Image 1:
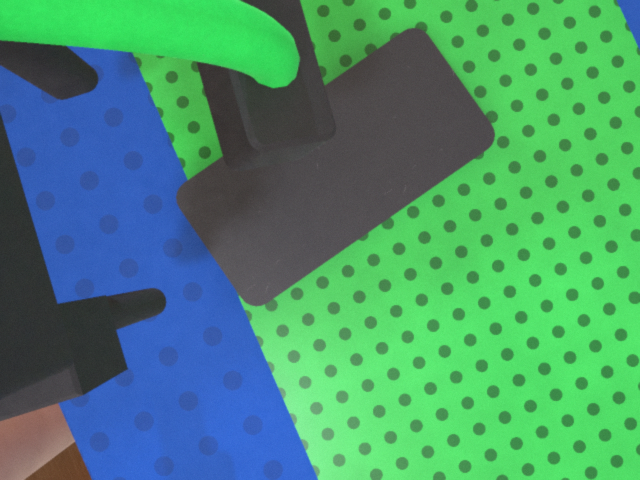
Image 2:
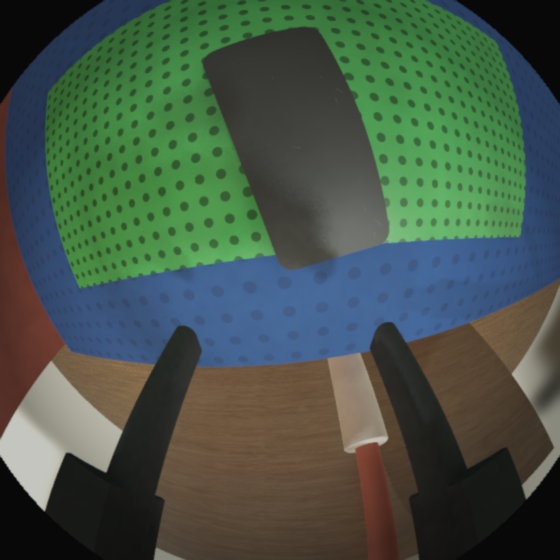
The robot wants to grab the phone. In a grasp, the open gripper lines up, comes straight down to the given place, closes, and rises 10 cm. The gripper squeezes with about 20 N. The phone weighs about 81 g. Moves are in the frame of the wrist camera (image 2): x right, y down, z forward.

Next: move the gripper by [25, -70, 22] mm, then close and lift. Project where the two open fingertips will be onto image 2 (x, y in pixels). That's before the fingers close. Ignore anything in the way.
[254, 214] and [390, 217]

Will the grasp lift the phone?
Yes.

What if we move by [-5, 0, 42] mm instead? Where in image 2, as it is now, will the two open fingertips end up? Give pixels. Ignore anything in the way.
[214, 324] and [339, 323]

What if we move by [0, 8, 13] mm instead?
[208, 348] and [361, 346]

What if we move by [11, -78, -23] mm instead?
[209, 164] and [408, 170]

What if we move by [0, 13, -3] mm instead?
[199, 367] and [371, 364]

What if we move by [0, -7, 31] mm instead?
[216, 317] and [352, 315]

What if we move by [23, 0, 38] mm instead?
[253, 326] and [378, 321]

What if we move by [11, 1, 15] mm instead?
[226, 336] and [377, 331]
